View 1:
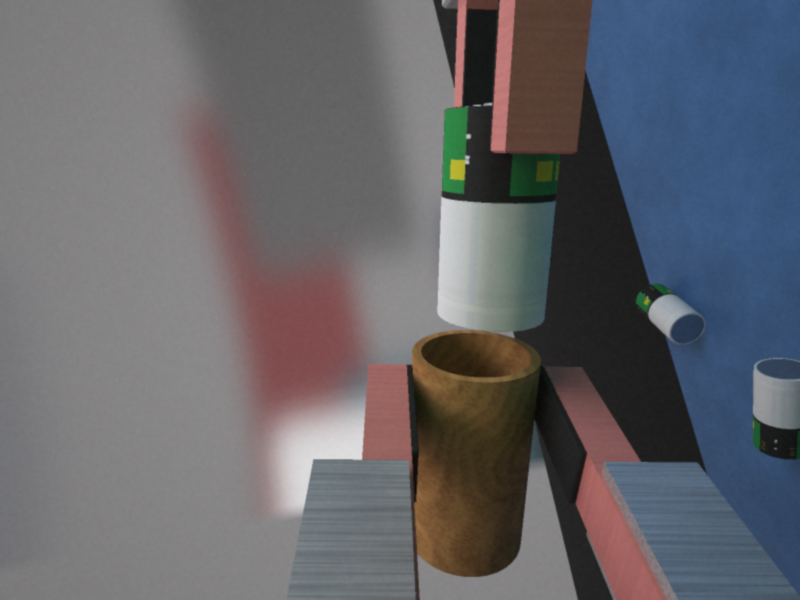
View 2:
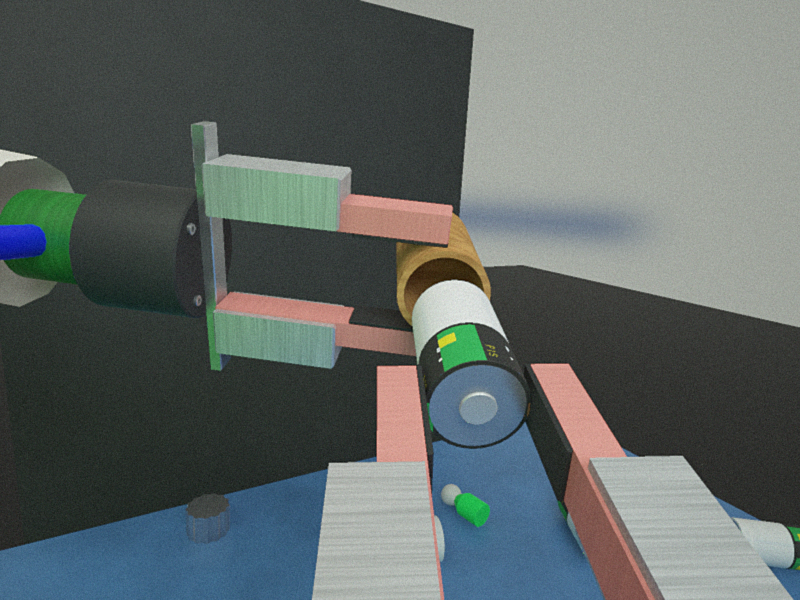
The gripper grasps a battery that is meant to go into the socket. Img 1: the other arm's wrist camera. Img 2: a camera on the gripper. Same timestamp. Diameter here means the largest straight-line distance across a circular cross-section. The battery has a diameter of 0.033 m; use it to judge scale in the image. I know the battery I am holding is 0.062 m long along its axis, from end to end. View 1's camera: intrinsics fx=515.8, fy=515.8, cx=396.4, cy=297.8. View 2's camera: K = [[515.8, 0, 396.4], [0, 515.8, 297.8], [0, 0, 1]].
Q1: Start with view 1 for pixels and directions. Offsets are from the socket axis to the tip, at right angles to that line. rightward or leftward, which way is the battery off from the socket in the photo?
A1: rightward
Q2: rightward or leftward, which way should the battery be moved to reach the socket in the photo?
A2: leftward
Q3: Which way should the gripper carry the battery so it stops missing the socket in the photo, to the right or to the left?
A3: It should carry it to the left.
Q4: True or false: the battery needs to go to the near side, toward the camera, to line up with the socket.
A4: True
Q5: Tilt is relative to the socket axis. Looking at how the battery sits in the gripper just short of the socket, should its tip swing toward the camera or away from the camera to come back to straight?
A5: Its tip should swing 1.5° away from the camera.
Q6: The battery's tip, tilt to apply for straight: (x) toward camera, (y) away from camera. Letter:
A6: y
